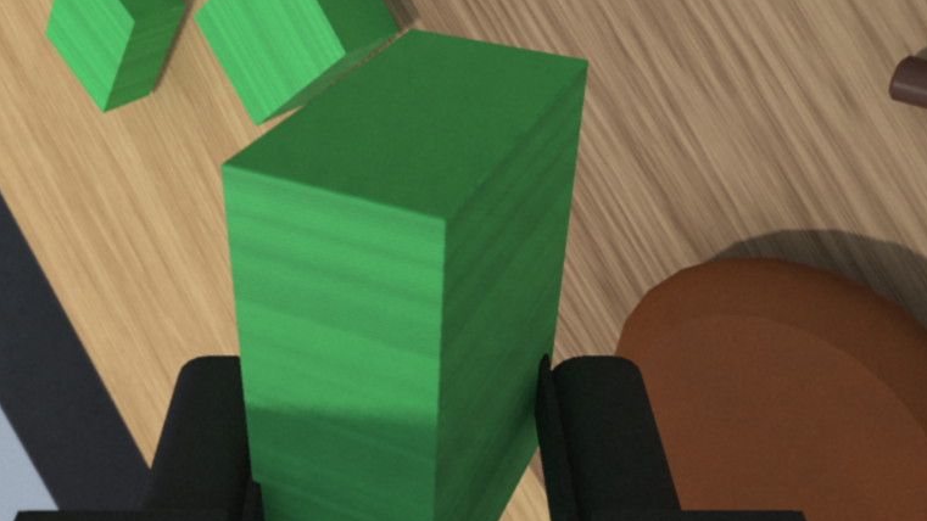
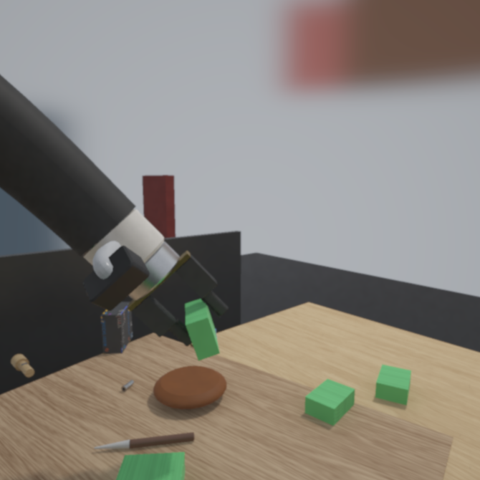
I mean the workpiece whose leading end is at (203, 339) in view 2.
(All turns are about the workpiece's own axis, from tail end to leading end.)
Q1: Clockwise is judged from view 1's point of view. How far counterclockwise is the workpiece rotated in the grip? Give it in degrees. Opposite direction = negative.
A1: -25

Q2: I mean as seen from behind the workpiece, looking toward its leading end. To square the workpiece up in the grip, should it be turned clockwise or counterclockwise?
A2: clockwise
